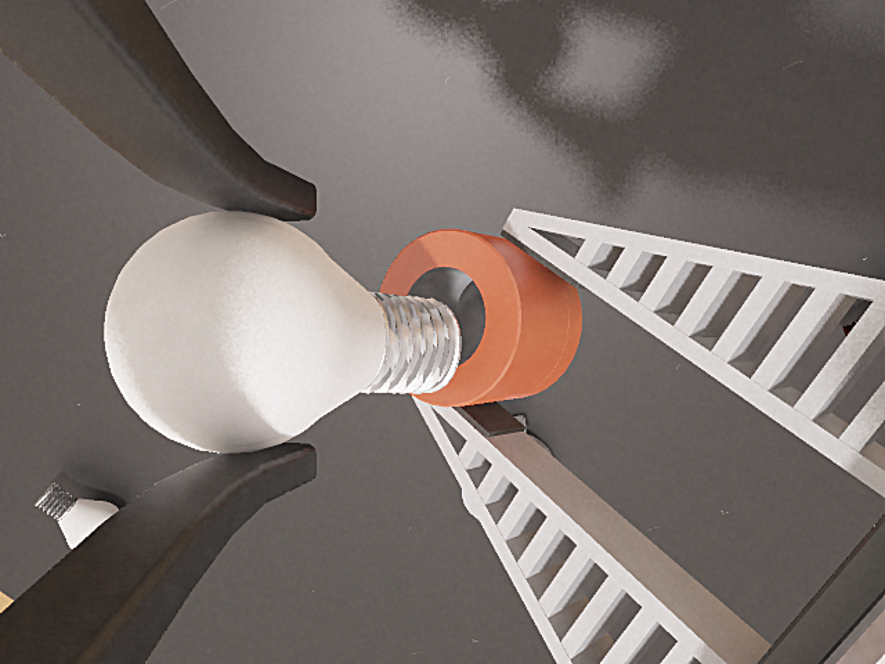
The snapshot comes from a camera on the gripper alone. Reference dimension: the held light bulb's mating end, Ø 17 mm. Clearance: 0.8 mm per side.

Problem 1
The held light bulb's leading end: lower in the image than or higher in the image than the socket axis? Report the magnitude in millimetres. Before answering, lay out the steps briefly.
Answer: Leading end at x=430, y=346, socket at x=442, y=317
Gap along the axis ≈ 3.5 mm
Pushed straight in, it lands at x=442, y=346
Its miss has a component of 28.4 px toward the bottom of the picture
Scale that way ≈ 5.56 px/mm
Offset = 28.4 / 5.56 = 5.1 mm
Answer: Lower, 5.1 mm

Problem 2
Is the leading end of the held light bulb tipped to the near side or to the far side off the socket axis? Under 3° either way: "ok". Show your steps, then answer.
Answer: Leading end at x=430, y=346
50 mm back along its center line: x=148, y=325
If it were straight, that would be at x=185, y=353
The difference has a component of 44.3 px to the far side
At about 4.7 px/mm, that's 44.3 / 4.7 = 9.4 mm
Its rear end leans asin(9.4 / 50) = 11° that way, so its leading end points to the near side
Answer: Near side

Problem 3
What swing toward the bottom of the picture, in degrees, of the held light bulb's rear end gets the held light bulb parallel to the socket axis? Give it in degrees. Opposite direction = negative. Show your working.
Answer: Leading end at x=430, y=346
50 mm back along its center line: x=148, y=325
If it were straight, that would be at x=185, y=353
The difference has a component of 27.2 px toward the top of the picture
At about 7.9 px/mm, that's 27.2 / 7.9 = 3.4 mm
Its rear end leans asin(3.4 / 50) = 4° that way, so its leading end points toward the bottom of the picture
Answer: +4

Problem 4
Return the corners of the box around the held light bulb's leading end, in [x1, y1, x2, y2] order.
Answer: [402, 303, 461, 390]

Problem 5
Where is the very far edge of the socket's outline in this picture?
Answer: x=402, y=318

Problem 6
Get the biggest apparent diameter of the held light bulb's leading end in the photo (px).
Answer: 87 px

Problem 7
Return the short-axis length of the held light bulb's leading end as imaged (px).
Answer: 59 px

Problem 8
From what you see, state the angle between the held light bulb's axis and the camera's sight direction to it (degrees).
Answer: 48°

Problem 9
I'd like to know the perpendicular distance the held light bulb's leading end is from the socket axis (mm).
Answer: 5.1 mm

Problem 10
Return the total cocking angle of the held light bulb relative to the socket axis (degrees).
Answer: 12°
